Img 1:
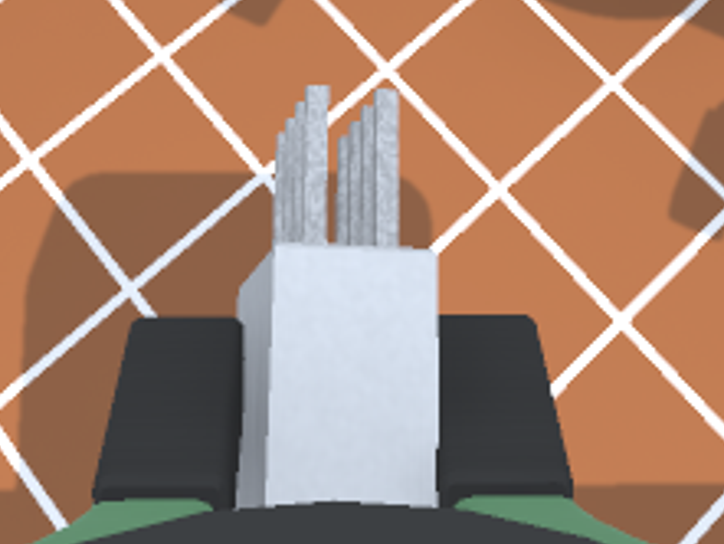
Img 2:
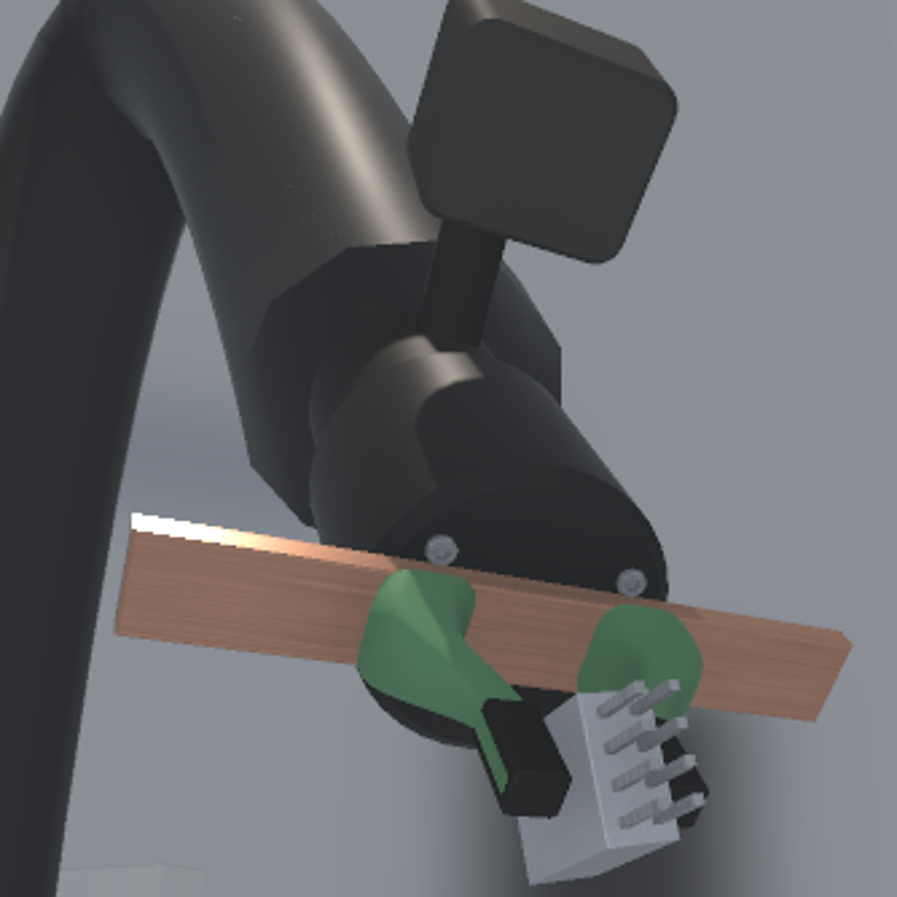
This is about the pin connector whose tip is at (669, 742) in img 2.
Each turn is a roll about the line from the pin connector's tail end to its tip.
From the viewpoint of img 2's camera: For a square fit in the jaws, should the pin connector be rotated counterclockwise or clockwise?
Clockwise
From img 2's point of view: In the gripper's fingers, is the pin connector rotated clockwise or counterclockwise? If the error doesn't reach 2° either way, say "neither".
Counterclockwise
